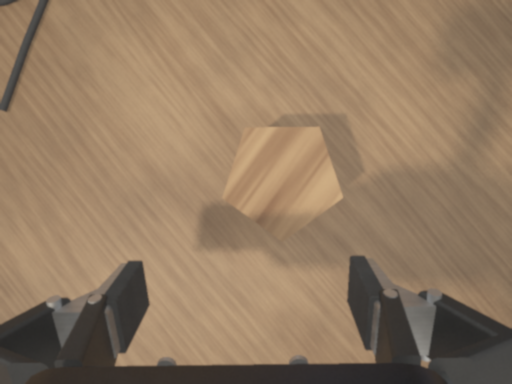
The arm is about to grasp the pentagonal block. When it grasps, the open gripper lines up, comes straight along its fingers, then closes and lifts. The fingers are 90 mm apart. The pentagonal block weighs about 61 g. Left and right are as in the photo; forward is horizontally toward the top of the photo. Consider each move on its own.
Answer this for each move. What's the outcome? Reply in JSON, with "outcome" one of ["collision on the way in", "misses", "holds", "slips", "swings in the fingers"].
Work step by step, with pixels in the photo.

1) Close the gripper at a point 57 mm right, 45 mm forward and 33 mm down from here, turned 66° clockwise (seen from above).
Open fingertips: (319, 110) and (392, 259)
Their height above the table: 27 mm
Way in: clear.
The fingers overlap it by 21 mm from their tips.
They meet a corner or a slope.
That's too steep for friction to hold.
Answer: {"outcome": "slips"}

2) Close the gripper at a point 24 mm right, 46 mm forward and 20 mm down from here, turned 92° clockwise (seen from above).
Open fingertips: (294, 269) and (297, 91)
Their height above the table: 40 mm
Way in: clear.
The fingers overlap it by 7 mm from their tips.
Width at the pads: 56 mm
Once gripped, the pads press on it head-on.
Weight: about 61 g
Center of mass: (280, 180)
The pads can hold that.
Answer: {"outcome": "holds"}
